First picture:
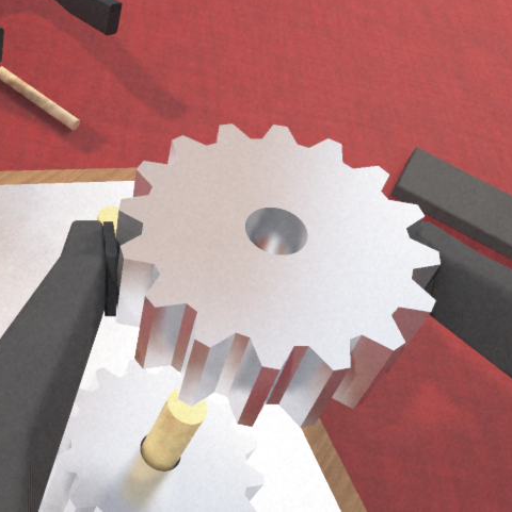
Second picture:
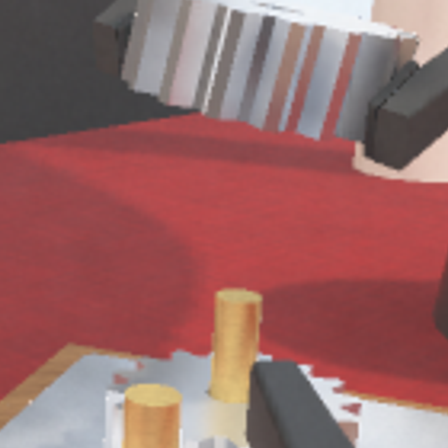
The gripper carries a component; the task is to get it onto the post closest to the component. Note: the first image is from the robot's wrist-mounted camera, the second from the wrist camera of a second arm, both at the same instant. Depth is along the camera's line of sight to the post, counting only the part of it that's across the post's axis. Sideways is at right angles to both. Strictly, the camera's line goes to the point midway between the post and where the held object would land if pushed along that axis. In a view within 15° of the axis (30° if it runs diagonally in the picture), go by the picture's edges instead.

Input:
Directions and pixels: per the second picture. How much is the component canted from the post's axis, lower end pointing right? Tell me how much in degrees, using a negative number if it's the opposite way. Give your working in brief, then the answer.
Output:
Lower end at [252, 104]
20 mm back along its center line: [278, 8]
If it were straight, that would be at [259, 6]
The difference has a component of 18.6 px right
At about 5.09 px/mm, that's 18.6 / 5.09 = 3.7 mm
Its back end leans asin(3.7 / 20) = 11° that way, so its lower end points left
Answer: -11
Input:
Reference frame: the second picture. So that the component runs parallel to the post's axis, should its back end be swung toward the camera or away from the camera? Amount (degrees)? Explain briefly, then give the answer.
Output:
If it were straight, the component would be seen about 82° from end-on
It's seen about 81° from end-on
Its back end leans 82 - 81 = 1° toward the camera, so its lower end points away from the camera
Answer: away, 1 deg
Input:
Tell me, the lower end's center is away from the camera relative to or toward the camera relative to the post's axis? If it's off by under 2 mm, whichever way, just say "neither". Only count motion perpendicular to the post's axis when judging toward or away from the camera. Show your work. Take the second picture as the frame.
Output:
The second picture: lower end at [252, 104], post at [238, 296]
The first picture: lower end at [252, 296], post at [187, 405]
Let g be the gap along the axis, d the offset away from the second picture's camera, and s the offset to the right in the second picture
s ≈ 0.0 mm
In the second picture it looks 40.0 mm out along the axis: 0.95 g + 0.3 d = 40.0
In the first picture it looks 0.0 mm across the axis (right is positive): 0.85 d - 0.52 s = 0.0
Solving: g = 42.1 mm, d = 0.0 mm
Answer: neither
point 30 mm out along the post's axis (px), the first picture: [231, 331]
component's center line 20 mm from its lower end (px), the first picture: [276, 231]
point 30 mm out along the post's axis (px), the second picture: [248, 161]
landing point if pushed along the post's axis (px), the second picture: [238, 296]
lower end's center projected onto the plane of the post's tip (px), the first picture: [187, 405]
